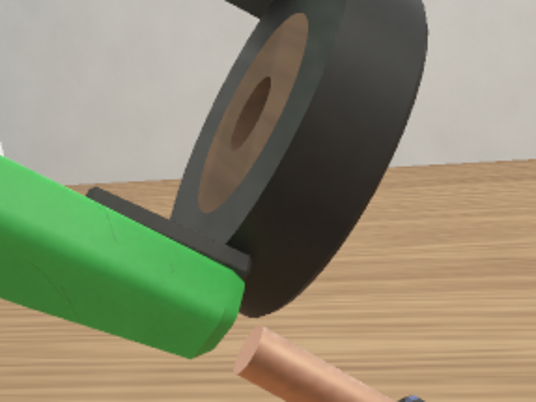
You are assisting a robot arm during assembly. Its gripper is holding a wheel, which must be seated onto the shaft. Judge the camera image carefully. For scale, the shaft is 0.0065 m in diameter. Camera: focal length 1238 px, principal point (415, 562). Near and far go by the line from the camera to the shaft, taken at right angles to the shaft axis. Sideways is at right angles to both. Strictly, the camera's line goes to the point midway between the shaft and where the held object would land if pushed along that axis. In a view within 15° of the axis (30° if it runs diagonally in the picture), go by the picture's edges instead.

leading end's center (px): (328, 160)
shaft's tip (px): (248, 349)
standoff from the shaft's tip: 3.2 mm
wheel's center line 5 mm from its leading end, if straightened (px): (290, 135)
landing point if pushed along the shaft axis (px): (351, 175)

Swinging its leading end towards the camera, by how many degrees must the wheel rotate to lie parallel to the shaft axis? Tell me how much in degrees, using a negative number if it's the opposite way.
3

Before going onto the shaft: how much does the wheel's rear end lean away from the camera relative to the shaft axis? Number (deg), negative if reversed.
-3

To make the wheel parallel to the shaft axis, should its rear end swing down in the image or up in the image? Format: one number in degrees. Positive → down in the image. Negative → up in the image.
-3
